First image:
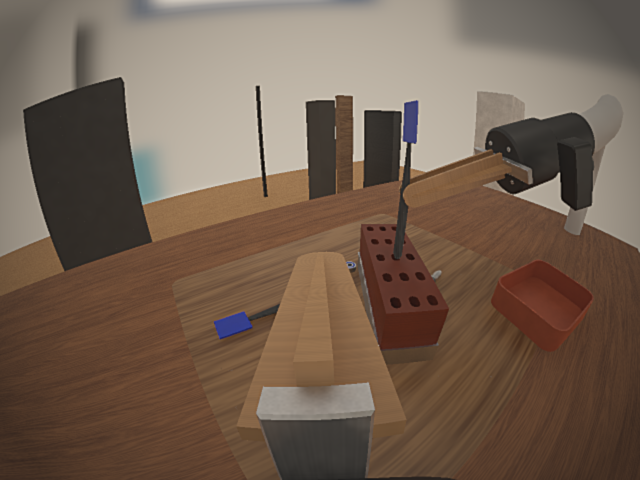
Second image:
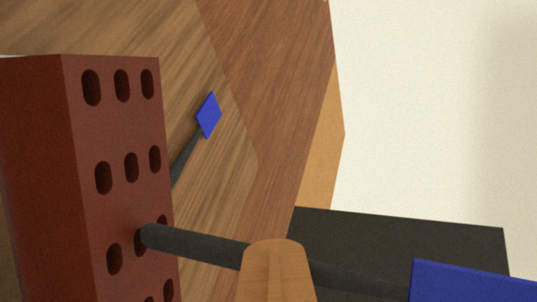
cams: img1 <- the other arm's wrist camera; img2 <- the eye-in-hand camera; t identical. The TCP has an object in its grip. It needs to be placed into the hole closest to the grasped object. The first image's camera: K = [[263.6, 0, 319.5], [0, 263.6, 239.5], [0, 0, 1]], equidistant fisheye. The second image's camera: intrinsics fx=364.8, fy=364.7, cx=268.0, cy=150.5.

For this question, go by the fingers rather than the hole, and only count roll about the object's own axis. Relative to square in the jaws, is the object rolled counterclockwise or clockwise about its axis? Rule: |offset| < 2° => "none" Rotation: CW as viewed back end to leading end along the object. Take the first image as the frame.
Counterclockwise

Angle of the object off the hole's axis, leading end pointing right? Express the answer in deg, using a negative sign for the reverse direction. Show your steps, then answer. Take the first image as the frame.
Leading end at [396, 257]
50 mm back along its center line: [402, 213]
If it were straight, that would be at [401, 214]
The difference has a component of 0.7 px right
At about 0.98 px/mm, that's 0.7 / 0.98 = 0.7 mm
Its back end leans asin(0.7 / 50) = 1° that way, so its leading end points left
Final answer: -1

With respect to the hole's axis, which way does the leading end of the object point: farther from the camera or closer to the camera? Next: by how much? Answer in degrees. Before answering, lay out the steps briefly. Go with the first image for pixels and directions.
If it were straight, the object would be seen about 60° from end-on
It's seen about 63° from end-on
Its back end leans 63 - 60 = 3° farther from the camera, so its leading end points closer to the camera
Final answer: 3° closer

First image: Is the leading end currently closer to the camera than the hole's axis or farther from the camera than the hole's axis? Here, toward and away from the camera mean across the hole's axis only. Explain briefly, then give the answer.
The first image: leading end at [396, 257], hole at [395, 257]
The second image: leading end at [143, 233], hole at [140, 242]
Let g be the gap along the axis, d the offset away from the first image's camera, and s the offset to the right in the first image
s ≈ 1.5 mm
In the first image it looks -0.1 mm out along the axis: 0.87 g + 0.5 d = -0.1
In the second image it looks -4.1 mm across the axis (down is positive): 0.97 d + 0.25 s = -4.1
Solving: g = 2.5 mm, d = -4.6 mm
Final answer: Closer
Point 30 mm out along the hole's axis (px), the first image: [398, 232]
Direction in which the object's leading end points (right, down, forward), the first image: [-0.01, 0.91, 0.41]
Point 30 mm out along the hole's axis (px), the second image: [192, 251]
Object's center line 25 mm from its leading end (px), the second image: [186, 243]
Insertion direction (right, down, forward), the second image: [-0.93, -0.05, 0.36]
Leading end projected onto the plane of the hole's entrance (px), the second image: [139, 233]
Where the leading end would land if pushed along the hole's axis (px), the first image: [396, 259]

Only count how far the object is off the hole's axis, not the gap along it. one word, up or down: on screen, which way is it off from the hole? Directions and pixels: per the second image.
up

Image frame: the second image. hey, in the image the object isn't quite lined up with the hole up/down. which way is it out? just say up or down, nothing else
up
